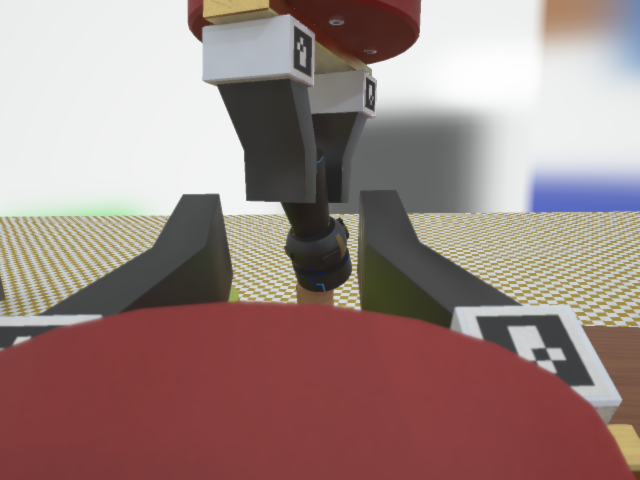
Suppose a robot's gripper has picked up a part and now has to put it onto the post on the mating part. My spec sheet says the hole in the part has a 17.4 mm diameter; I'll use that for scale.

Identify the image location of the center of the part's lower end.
(324, 272)

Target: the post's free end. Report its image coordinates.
(314, 284)

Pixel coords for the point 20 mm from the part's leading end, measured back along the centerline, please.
(315, 237)

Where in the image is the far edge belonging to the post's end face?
(314, 278)

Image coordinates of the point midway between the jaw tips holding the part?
(300, 202)

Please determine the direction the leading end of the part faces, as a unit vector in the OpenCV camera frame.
[0.19, 0.77, 0.61]

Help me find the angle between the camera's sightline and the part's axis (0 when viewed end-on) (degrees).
48.2

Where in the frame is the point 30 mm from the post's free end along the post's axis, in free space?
(311, 219)

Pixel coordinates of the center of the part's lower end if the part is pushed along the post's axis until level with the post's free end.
(325, 286)

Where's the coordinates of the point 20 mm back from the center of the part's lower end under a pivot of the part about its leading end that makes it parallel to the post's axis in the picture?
(322, 227)

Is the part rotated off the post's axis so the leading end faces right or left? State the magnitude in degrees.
9.2° right

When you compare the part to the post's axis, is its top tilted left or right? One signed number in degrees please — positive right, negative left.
-9.2

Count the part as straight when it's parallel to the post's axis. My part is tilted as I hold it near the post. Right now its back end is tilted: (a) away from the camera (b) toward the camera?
b

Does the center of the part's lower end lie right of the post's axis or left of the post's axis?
Right

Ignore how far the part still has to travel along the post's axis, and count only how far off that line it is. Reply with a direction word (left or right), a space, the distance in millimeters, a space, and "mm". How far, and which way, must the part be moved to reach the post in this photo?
left 4.6 mm

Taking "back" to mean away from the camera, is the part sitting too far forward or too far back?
too far forward

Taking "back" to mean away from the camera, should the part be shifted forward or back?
back

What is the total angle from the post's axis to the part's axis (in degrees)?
24.7

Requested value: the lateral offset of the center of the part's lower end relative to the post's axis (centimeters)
0.57
